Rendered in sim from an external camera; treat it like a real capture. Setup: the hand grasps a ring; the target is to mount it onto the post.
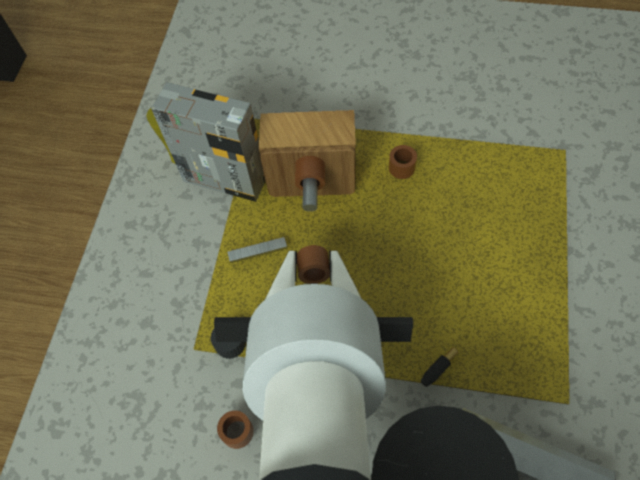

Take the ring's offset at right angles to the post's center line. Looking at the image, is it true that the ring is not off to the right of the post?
No
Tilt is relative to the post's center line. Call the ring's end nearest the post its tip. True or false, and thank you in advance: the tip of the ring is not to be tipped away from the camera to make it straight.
True
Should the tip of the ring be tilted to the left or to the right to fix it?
The tip should be tilted to the right.
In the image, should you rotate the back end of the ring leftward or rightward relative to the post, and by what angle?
Leftward, 4°
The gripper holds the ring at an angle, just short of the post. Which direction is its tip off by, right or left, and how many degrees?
Left, 4 degrees
